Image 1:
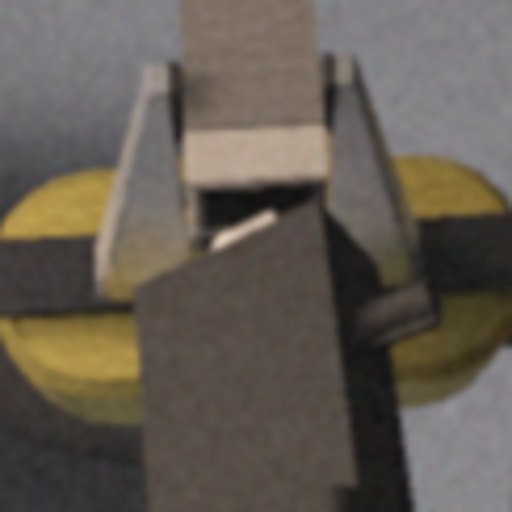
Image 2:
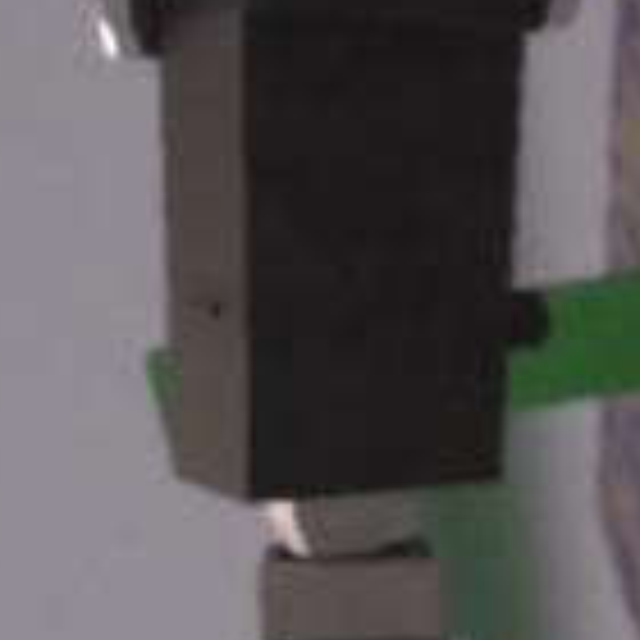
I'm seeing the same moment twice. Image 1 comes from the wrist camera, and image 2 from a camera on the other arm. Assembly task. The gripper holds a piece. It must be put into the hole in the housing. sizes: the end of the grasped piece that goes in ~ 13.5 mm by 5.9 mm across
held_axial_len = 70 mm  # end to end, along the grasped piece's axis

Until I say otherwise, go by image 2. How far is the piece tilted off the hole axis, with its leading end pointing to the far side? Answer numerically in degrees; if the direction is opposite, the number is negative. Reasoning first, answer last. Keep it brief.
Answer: If it were straight, the piece would be seen about 77° from end-on
It's seen about 77° from end-on
Its rear end leans 77 - 77 = 0°
Answer: 0

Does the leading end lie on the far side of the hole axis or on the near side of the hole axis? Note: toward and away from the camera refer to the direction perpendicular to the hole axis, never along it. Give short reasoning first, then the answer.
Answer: Image 2: leading end at (336, 549), hole at (347, 551)
Image 1: leading end at (251, 231), hole at (258, 207)
Let g be the gap along the axis, d the offset away from image 2's camera, and s the offset to the right in image 2
s ≈ -1.1 mm
In image 2 it looks 0.2 mm out along the axis: 0.98 g + 0.22 d = 0.2
In image 1 it looks 3.2 mm out along the axis: 0.78 g - 0.62 d = 3.2
Solving: g = 1.1 mm, d = -3.8 mm
Answer: Near side

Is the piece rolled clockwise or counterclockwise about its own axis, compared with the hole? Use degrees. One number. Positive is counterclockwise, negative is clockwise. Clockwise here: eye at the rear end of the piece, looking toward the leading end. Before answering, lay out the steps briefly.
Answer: Across its leading end, its midline runs from (300, 553) to (371, 545)
Matched to the hole, that would run from (295, 548) to (377, 549)
So it's rolled about 30° counterclockwise
Answer: 30

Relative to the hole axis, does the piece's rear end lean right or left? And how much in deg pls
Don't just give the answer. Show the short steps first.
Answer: Leading end at (336, 549)
30 mm back along its center line: (340, 242)
If it were straight, that would be at (324, 242)
The difference has a component of 15.6 px right
At about 10.35 px/mm, that's 15.6 / 10.35 = 1.5 mm
Its rear end leans asin(1.5 / 30) = 3° that way, so its leading end points left
Answer: Right, 3°
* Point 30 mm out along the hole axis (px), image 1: (268, 399)
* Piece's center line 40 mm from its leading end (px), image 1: (279, 490)
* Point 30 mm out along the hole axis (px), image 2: (336, 253)
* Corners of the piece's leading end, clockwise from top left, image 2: (292, 549), (362, 541), (380, 548), (309, 557)
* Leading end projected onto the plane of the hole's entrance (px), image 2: (337, 559)
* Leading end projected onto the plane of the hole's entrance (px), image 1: (251, 225)
